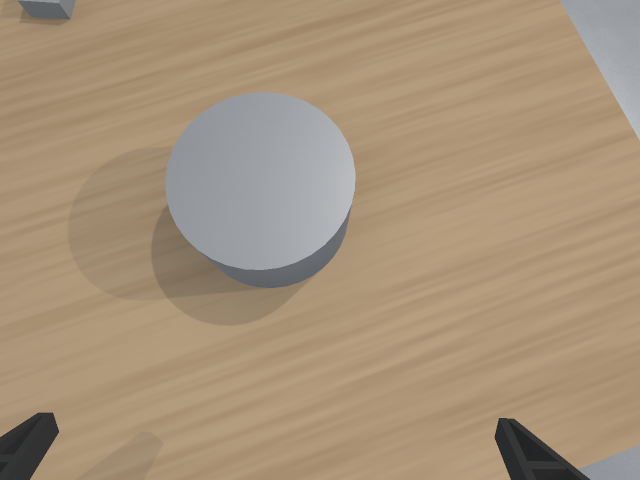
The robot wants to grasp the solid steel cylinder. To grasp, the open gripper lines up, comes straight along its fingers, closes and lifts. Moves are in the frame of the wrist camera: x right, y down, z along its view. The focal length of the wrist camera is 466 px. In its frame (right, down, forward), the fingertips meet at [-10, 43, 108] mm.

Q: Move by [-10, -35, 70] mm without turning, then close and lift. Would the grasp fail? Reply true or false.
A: true

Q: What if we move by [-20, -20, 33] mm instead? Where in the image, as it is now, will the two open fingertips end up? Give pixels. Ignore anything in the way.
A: [52, 314] and [390, 318]

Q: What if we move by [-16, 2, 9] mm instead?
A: [13, 415] and [421, 420]
